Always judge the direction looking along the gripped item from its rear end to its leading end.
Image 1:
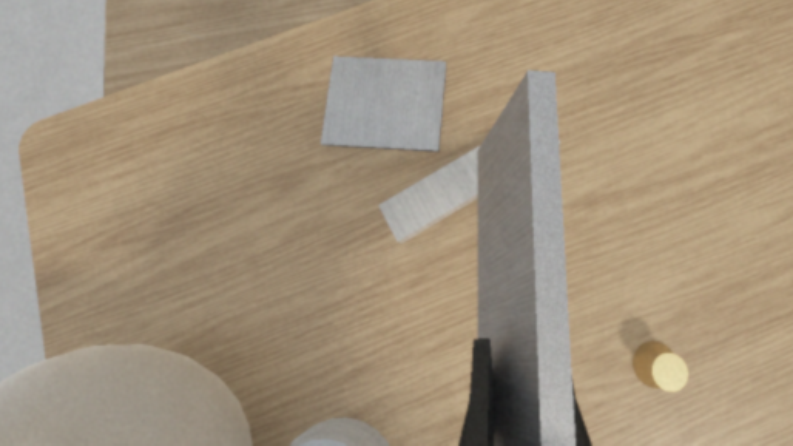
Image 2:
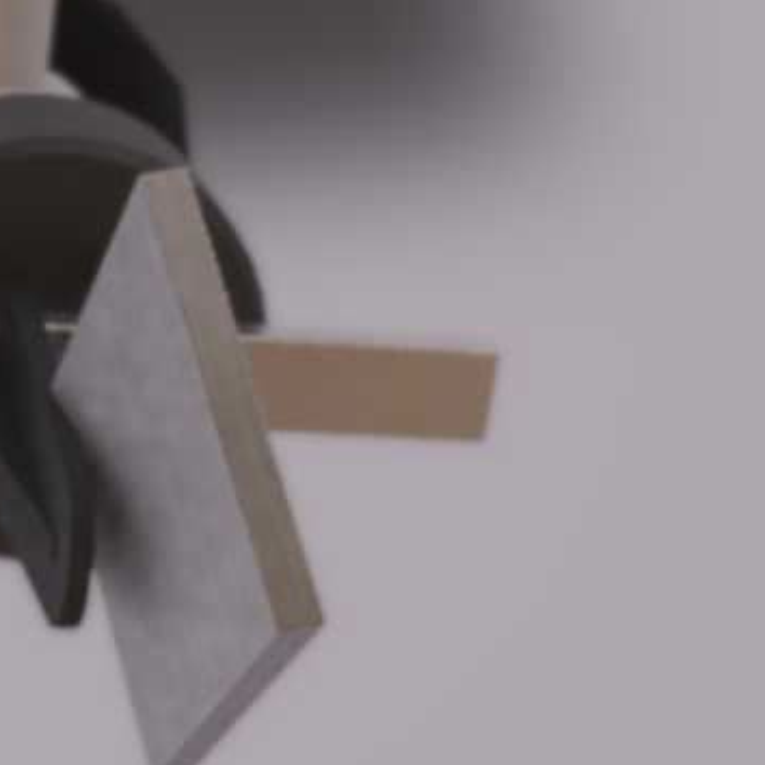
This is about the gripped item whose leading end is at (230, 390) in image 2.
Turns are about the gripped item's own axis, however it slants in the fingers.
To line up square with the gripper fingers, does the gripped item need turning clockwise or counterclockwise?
Counterclockwise
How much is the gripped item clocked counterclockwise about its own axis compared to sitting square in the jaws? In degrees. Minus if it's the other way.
-14
